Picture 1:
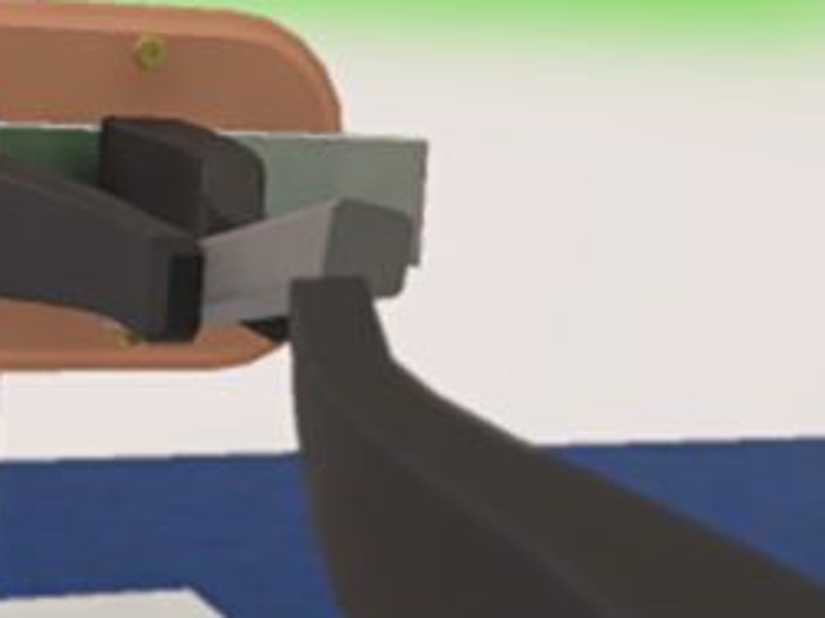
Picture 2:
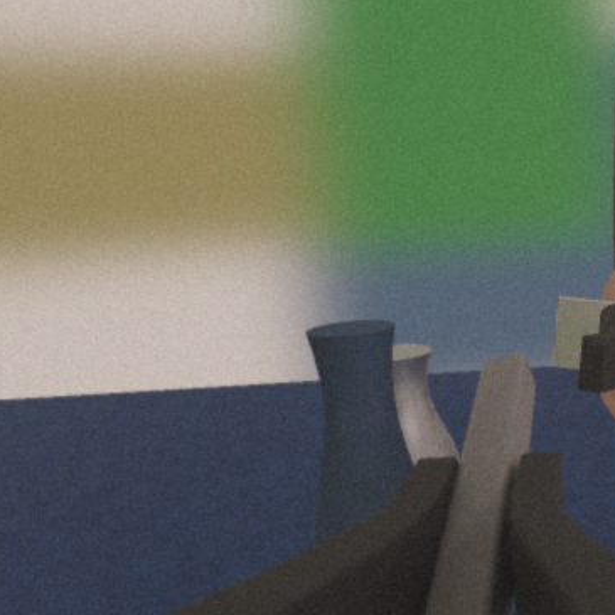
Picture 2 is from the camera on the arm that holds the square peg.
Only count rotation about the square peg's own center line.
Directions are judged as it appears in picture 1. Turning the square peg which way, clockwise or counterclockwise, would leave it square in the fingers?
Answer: Counterclockwise

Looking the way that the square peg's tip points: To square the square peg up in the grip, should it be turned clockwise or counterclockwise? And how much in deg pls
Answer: 12° clockwise
